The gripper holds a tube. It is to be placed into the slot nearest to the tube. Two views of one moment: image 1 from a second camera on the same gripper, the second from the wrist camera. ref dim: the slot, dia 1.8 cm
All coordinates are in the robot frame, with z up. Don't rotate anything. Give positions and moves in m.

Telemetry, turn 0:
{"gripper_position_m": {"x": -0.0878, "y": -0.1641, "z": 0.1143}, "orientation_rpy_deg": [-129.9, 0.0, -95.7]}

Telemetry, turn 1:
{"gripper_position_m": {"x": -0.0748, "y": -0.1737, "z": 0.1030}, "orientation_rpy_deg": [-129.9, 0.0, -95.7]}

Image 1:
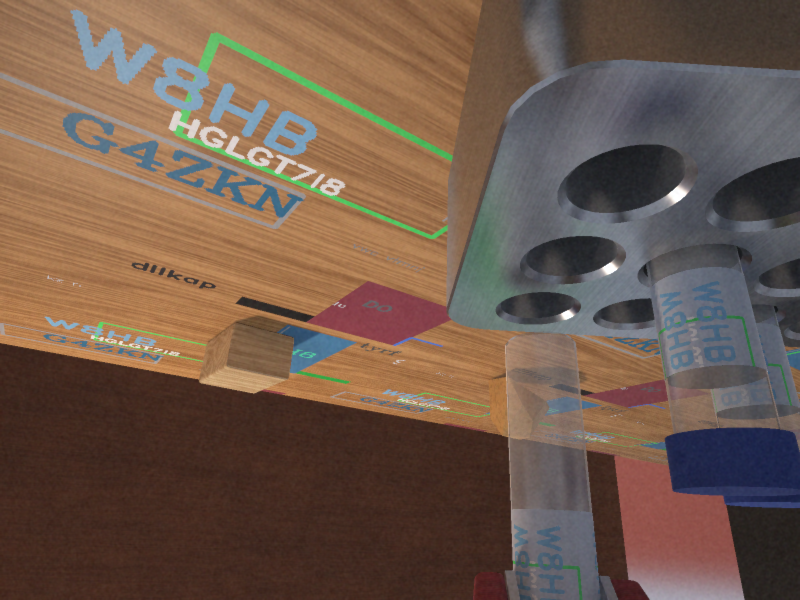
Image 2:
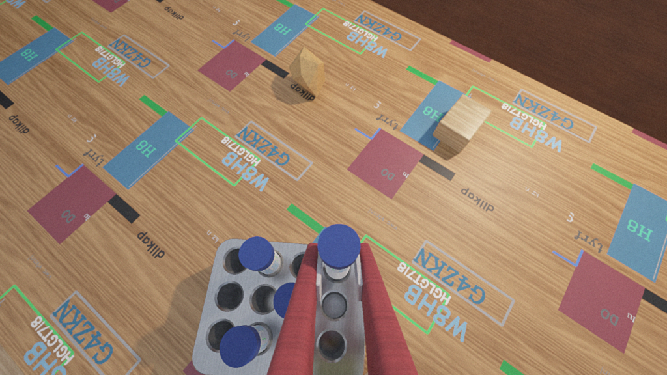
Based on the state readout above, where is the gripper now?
{"x": -0.0748, "y": -0.1737, "z": 0.1030}
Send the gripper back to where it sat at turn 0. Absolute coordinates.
{"x": -0.0878, "y": -0.1641, "z": 0.1143}
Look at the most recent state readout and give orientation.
[-129.9, 0.0, -95.7]
